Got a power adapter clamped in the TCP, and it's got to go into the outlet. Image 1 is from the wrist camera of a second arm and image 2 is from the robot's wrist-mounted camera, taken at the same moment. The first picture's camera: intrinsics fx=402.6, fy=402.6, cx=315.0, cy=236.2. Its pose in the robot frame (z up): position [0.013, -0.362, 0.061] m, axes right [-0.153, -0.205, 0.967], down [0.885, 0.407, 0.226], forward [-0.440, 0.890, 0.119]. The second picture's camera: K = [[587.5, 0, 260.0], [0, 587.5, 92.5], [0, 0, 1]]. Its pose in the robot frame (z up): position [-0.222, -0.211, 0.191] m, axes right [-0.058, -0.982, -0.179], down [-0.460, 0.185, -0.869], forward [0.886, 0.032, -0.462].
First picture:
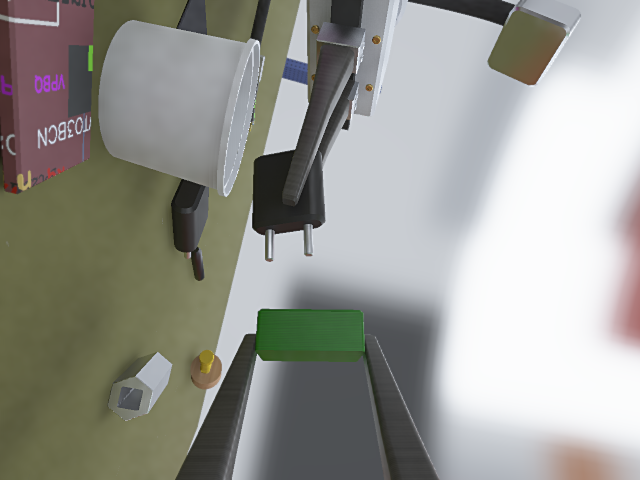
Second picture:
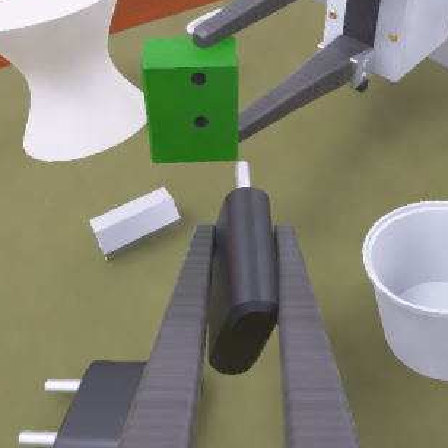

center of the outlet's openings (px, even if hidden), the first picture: (326, 316)
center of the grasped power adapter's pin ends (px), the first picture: (289, 257)
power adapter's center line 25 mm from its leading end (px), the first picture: (288, 210)
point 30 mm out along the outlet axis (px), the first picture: (325, 256)
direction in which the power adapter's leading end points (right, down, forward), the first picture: [0.04, 0.91, -0.42]
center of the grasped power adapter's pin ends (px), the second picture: (234, 184)
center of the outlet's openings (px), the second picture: (199, 101)
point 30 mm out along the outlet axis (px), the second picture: (199, 158)
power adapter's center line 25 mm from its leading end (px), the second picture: (238, 245)
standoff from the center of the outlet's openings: 24 mm
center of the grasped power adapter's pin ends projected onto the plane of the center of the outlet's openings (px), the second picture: (231, 137)
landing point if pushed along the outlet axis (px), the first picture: (287, 309)

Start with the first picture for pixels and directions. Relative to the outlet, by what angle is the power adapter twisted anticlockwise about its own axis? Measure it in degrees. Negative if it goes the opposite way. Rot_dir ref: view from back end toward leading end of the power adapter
-14

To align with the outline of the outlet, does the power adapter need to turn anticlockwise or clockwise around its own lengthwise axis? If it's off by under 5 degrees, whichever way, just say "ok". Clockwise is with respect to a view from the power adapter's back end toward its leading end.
anticlockwise

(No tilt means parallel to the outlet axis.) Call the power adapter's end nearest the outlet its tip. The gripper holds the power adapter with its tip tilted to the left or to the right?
The tip is tilted to the right.

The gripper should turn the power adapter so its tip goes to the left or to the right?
So the tip goes to the left.

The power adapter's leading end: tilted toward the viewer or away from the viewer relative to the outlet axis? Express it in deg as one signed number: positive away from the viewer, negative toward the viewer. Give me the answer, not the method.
0

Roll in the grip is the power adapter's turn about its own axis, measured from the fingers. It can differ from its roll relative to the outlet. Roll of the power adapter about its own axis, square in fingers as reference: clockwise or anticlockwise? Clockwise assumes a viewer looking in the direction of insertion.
clockwise

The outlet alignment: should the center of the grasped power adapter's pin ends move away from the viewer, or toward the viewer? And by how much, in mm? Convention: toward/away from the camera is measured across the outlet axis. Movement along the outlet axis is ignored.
11 mm away

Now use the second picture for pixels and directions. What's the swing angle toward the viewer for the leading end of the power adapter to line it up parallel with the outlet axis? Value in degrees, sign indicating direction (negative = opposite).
-3
